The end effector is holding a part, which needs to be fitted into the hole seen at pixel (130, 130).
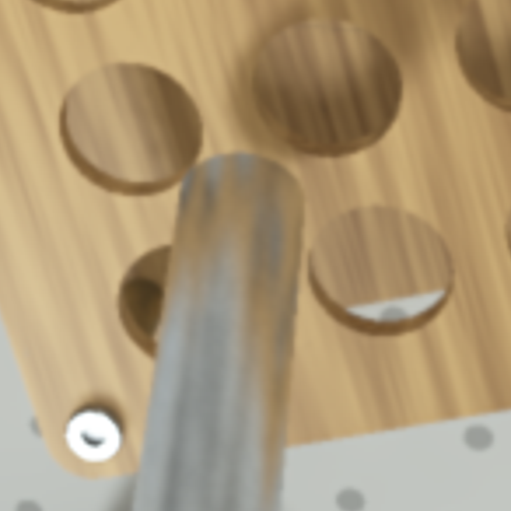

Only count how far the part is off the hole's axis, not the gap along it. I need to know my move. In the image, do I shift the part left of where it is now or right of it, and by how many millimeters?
Left of it, 11 mm
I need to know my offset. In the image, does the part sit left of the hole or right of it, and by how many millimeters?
Right of it, 11 mm
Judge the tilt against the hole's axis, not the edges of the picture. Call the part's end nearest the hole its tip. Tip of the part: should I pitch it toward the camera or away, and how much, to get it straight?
Away, 17°
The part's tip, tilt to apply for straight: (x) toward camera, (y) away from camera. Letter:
y
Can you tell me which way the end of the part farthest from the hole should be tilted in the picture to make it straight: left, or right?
Left
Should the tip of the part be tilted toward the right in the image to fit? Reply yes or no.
yes
